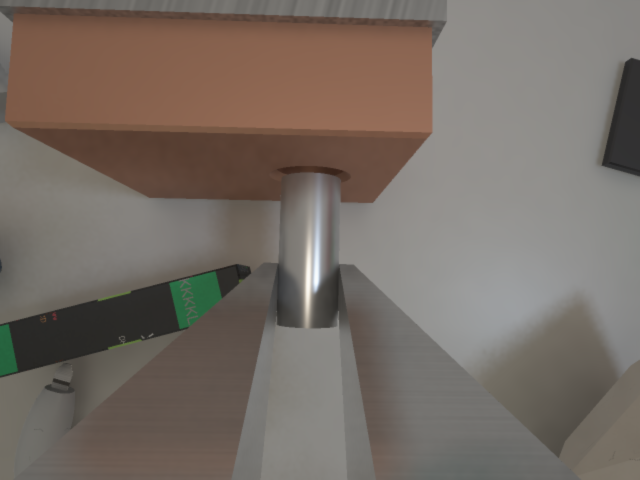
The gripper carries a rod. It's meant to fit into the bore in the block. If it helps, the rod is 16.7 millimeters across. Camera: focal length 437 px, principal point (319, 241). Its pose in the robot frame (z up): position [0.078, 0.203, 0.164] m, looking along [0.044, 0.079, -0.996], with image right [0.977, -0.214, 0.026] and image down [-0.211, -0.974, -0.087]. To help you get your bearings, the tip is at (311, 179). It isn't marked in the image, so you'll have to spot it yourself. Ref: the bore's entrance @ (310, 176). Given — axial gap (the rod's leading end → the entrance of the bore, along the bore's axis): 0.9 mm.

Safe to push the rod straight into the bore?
Yes. It's lined up and straight, so slide it straight in.

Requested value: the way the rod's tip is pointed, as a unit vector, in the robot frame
[0.24, 0.97, 0.00]

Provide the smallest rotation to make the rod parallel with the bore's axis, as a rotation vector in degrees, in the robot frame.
[0, 0, 0]

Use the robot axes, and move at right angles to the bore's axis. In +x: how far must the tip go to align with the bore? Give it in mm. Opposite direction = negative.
0

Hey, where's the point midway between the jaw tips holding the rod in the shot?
(308, 276)

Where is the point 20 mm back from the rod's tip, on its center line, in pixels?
(309, 250)

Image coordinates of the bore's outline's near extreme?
(310, 167)

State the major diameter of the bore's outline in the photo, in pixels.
67 px

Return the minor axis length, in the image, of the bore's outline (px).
16 px

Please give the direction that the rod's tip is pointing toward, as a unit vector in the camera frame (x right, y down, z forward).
[0.03, -1.00, 0.09]

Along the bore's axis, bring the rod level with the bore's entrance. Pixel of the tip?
(311, 176)

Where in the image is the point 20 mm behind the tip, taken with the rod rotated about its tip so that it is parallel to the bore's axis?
(309, 250)

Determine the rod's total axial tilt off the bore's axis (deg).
0.4 deg
